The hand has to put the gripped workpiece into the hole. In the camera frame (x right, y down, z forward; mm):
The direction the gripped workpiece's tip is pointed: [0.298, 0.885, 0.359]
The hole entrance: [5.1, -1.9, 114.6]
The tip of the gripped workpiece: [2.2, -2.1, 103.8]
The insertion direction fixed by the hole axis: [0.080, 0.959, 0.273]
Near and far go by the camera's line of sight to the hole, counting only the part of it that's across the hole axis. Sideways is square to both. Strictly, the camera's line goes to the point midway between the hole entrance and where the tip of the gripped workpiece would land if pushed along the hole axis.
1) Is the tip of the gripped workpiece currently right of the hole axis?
no

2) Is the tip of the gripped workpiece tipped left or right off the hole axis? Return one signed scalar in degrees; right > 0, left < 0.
13

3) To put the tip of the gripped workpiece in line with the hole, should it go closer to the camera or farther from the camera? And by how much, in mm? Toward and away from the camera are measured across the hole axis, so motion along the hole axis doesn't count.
10.4 mm farther

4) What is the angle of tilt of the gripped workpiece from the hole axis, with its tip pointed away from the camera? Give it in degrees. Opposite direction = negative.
6
